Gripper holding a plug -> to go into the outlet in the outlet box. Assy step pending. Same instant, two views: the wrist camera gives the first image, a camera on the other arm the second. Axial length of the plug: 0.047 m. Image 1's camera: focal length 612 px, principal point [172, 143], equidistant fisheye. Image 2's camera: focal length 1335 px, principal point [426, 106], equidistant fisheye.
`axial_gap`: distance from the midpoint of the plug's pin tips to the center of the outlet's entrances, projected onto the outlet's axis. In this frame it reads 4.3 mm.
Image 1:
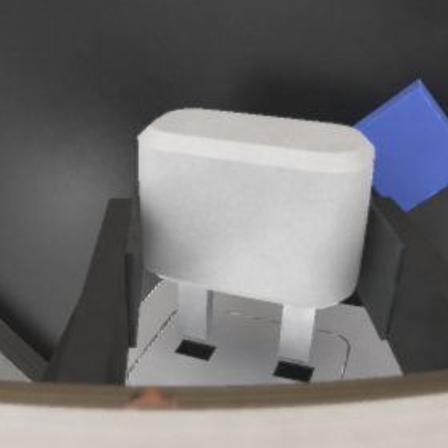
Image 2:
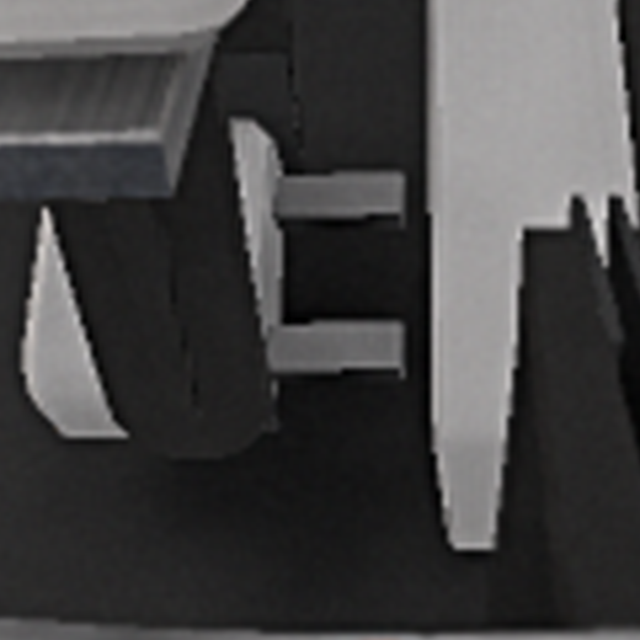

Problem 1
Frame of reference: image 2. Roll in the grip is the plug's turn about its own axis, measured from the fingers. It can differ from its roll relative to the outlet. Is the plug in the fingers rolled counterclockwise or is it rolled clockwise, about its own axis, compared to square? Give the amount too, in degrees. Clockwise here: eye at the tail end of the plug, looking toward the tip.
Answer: 23 degrees clockwise
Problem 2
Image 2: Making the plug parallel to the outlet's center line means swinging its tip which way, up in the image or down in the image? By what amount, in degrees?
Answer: 0 degrees
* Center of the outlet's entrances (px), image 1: [243, 361]
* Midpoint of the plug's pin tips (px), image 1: [243, 345]
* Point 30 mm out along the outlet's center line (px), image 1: [253, 236]
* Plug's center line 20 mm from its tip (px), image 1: [249, 263]
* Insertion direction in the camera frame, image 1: [0.00, 0.95, 0.31]
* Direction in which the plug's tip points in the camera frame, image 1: [0.00, 0.95, 0.31]
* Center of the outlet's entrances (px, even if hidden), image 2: [438, 271]
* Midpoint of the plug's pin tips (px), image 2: [405, 273]
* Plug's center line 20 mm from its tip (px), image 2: [253, 276]
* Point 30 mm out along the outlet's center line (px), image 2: [211, 276]
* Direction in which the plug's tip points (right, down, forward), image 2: [1.00, -0.03, -0.03]
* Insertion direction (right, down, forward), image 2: [1.00, -0.03, -0.04]
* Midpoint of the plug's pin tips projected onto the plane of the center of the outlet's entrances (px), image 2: [438, 272]
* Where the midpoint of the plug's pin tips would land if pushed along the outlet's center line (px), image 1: [242, 360]
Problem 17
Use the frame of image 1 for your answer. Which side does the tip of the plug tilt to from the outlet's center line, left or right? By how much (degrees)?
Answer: 0 degrees
